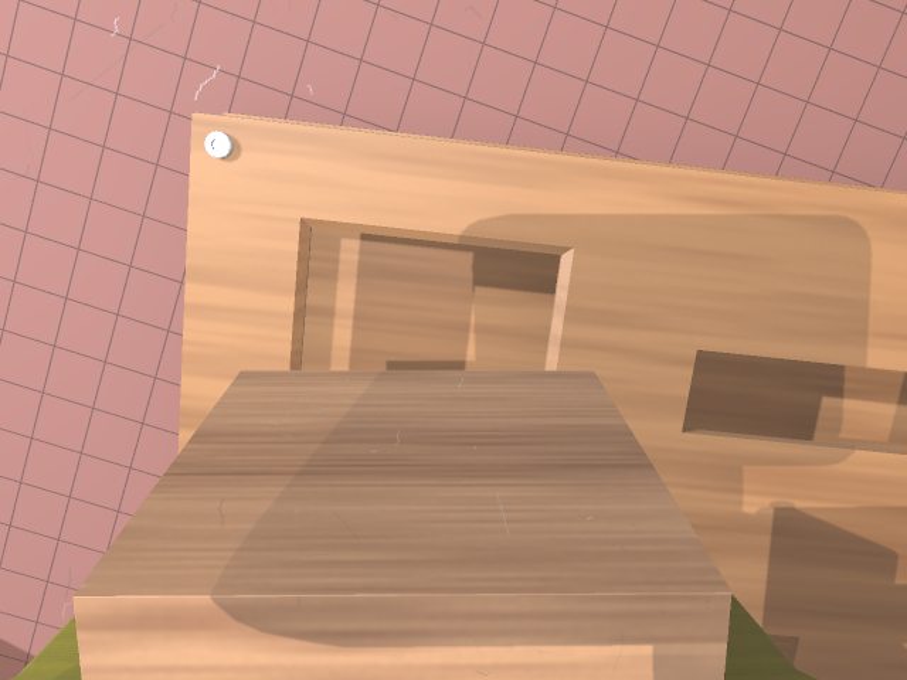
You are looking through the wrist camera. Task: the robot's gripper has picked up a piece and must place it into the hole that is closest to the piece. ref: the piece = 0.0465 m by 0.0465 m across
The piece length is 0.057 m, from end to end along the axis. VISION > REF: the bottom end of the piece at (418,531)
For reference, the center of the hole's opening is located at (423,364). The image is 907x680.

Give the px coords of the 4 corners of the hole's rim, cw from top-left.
(309,228), (563,256), (529,489), (292,466)
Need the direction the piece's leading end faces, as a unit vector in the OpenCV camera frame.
[-0.02, -0.25, 0.97]
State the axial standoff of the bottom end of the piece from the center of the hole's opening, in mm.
64.9
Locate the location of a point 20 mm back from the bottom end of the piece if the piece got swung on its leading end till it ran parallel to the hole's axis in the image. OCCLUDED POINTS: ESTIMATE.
(416,608)
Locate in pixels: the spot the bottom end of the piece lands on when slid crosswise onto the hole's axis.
(419,493)
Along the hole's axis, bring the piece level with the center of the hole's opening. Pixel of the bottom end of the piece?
(423,390)
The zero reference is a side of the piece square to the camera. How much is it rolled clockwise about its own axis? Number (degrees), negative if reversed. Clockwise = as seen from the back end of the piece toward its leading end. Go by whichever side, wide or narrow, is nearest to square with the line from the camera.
-2
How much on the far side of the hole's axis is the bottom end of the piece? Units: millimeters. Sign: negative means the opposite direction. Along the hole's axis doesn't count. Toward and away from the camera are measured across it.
5.7
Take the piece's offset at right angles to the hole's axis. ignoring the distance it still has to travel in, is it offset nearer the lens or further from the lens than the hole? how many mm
further from the lens, 5.7 mm
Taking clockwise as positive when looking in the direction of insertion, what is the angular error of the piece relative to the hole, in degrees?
-6°
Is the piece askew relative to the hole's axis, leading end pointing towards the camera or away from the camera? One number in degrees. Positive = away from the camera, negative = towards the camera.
0
